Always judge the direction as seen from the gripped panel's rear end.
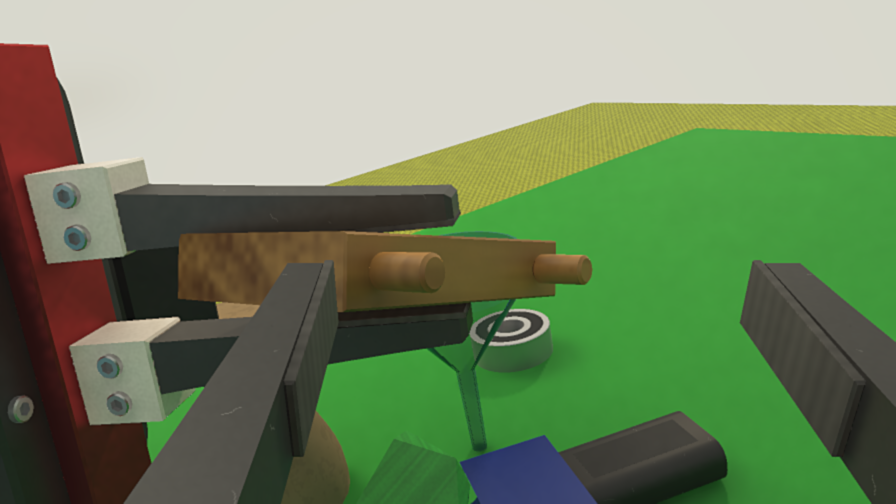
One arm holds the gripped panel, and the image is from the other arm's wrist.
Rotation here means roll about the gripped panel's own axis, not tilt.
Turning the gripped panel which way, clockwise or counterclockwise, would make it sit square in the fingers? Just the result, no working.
Clockwise
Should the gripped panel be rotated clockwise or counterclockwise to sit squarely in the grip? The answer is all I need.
Clockwise
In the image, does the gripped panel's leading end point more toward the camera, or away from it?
Toward
